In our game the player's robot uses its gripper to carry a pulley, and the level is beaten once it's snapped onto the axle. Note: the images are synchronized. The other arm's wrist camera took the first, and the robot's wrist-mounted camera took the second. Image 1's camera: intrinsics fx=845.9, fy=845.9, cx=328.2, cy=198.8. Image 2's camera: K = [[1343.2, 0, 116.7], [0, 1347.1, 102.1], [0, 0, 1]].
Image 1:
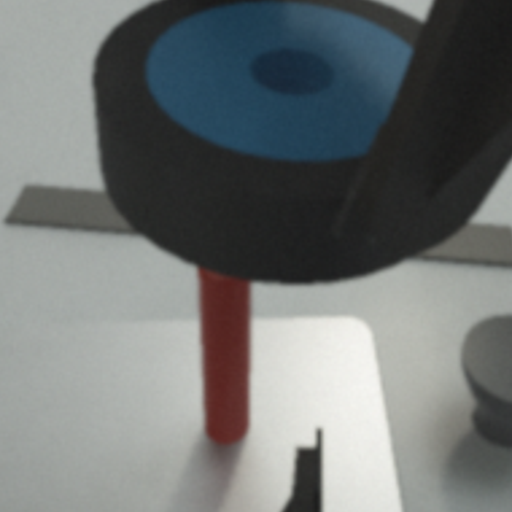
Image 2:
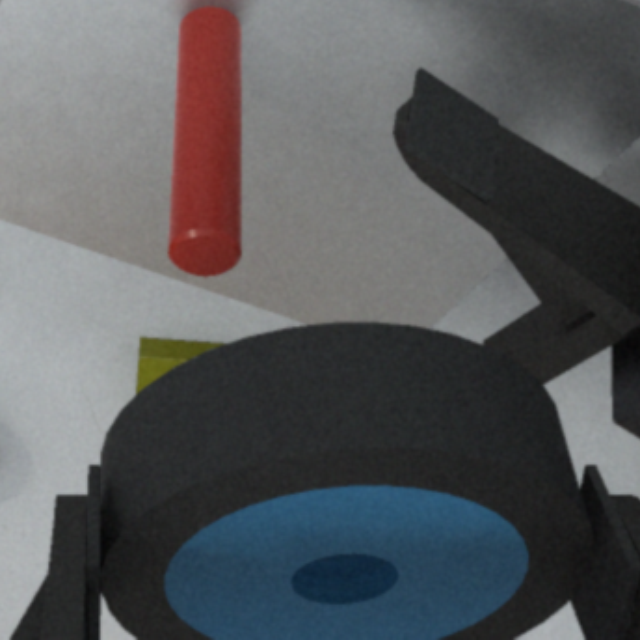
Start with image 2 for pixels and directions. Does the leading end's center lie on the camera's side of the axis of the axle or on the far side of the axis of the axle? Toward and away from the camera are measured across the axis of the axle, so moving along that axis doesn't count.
Camera's side
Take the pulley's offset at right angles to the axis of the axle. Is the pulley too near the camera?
Yes
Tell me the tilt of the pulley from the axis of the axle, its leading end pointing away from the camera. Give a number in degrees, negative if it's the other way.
0
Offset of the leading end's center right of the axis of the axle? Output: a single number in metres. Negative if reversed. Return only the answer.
0.0142
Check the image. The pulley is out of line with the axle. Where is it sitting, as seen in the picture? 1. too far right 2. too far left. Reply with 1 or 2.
1
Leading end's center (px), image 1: [283, 158]
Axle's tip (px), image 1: [224, 263]
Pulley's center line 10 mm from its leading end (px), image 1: [289, 100]
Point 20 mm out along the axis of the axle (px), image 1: [223, 168]
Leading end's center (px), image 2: [327, 454]
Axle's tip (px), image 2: [204, 256]
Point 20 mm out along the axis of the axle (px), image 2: [201, 389]
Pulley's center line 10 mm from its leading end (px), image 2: [338, 538]
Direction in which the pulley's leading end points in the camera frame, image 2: [-0.01, -0.70, 0.72]
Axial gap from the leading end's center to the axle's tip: 0.0296 m
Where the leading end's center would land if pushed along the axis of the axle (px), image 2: [316, 246]
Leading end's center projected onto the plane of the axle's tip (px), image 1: [278, 309]
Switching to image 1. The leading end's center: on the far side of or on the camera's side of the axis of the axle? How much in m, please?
Camera's side, 0.0112 m
